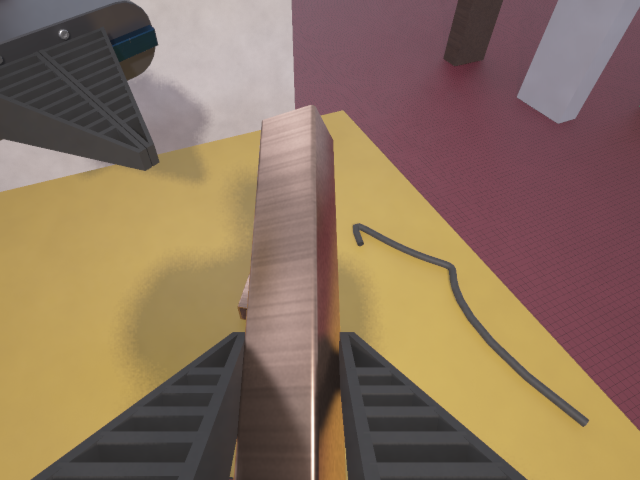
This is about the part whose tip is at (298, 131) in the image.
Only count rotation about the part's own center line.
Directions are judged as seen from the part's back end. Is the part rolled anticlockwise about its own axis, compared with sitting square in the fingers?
Yes
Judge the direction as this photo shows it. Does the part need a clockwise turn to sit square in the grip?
Yes
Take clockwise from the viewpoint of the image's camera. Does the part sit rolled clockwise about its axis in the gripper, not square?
No
